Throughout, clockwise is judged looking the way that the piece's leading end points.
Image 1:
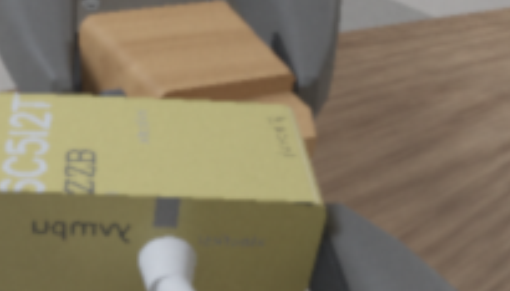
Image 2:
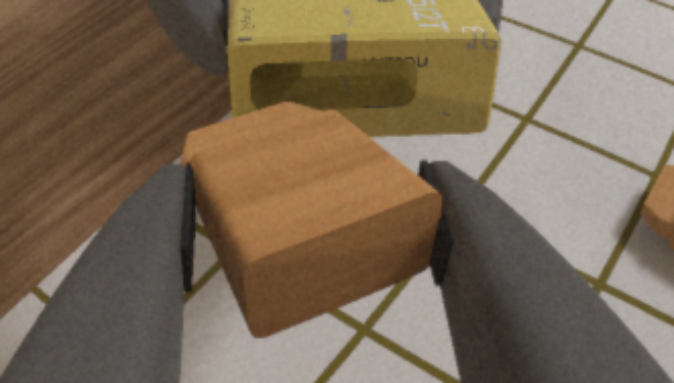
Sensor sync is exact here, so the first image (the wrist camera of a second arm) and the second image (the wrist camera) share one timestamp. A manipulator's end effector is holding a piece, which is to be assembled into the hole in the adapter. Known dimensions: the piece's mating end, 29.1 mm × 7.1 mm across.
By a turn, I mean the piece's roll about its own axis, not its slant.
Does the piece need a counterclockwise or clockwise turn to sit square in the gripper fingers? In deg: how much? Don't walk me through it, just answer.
Clockwise, 5 deg
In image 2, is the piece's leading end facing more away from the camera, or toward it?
Away
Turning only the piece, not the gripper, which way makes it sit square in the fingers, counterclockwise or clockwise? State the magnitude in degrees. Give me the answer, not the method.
Clockwise, 5 deg
